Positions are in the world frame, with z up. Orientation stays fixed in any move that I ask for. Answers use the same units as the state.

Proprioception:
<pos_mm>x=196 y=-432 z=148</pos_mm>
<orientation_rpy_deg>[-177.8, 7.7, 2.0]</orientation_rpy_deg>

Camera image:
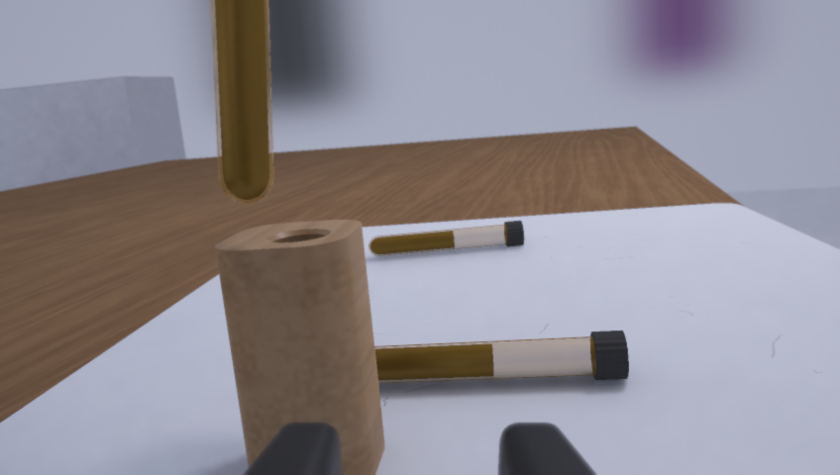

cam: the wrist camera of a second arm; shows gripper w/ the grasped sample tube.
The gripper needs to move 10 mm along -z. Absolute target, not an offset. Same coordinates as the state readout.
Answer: x=196 y=-432 z=138
